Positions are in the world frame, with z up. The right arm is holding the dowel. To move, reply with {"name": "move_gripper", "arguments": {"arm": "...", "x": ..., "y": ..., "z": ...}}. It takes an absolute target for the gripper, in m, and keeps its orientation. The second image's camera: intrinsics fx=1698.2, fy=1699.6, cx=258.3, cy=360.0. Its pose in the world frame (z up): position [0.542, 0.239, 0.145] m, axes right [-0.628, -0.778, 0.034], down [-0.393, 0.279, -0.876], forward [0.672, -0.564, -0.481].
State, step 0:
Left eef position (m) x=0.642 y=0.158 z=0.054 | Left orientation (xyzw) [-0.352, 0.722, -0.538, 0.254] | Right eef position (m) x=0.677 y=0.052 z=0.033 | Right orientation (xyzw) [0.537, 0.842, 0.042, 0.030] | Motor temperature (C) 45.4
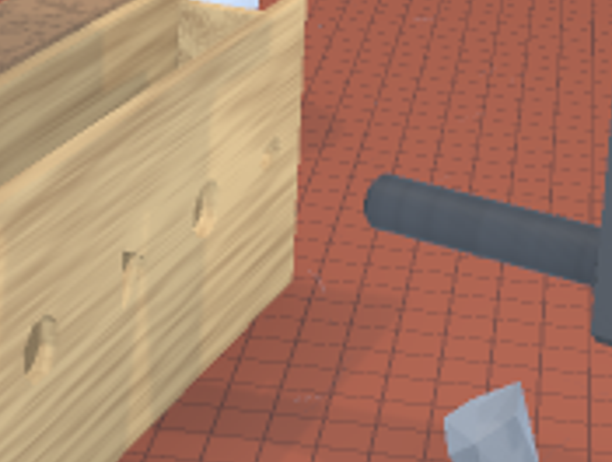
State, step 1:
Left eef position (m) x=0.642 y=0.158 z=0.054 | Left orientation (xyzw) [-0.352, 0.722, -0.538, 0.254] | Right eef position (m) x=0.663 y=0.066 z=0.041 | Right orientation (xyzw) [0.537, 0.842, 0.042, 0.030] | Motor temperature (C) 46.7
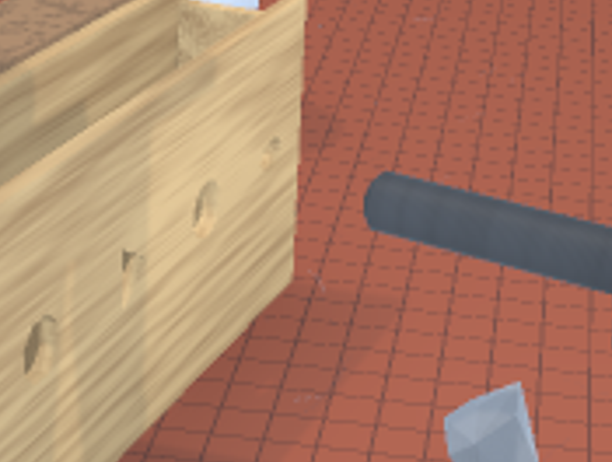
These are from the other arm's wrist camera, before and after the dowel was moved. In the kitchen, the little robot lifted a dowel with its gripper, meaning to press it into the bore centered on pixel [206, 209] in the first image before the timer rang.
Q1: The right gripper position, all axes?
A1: x=0.663 y=0.066 z=0.041

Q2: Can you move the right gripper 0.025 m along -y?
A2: {"name": "move_gripper", "arguments": {"arm": "right", "x": 0.663, "y": 0.041, "z": 0.041}}
